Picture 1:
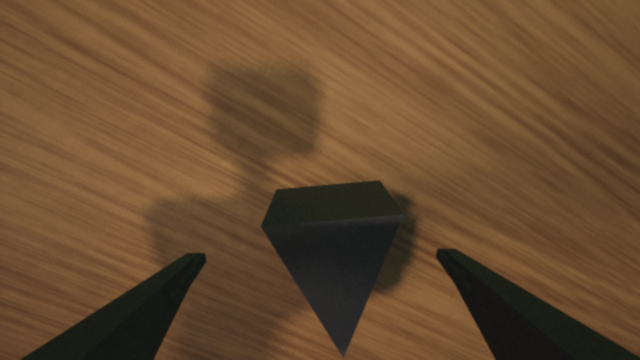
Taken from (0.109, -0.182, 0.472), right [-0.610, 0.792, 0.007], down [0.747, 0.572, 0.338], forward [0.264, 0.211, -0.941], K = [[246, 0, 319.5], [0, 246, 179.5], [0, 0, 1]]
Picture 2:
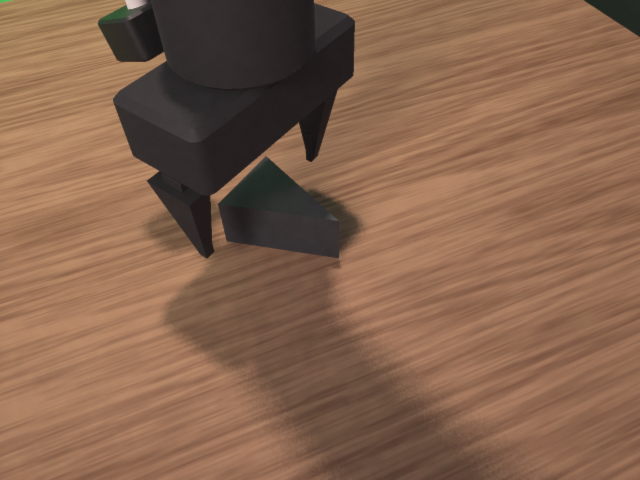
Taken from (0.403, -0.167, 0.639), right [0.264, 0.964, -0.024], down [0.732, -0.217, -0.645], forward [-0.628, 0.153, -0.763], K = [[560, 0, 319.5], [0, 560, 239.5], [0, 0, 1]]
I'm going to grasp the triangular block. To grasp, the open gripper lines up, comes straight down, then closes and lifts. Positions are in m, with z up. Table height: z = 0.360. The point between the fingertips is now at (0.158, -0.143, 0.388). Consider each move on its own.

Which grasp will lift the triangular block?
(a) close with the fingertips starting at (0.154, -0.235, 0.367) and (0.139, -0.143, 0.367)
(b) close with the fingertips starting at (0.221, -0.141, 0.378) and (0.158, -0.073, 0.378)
(b)

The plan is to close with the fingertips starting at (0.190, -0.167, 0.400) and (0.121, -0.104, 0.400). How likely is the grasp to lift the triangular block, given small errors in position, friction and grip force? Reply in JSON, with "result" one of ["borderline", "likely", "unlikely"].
{"result": "unlikely"}

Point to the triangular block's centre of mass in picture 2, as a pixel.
(275, 211)

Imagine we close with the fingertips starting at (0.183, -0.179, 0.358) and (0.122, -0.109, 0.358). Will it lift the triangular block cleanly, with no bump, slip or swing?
No

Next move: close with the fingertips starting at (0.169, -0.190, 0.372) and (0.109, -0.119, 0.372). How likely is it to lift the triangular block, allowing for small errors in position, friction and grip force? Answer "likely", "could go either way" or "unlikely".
could go either way
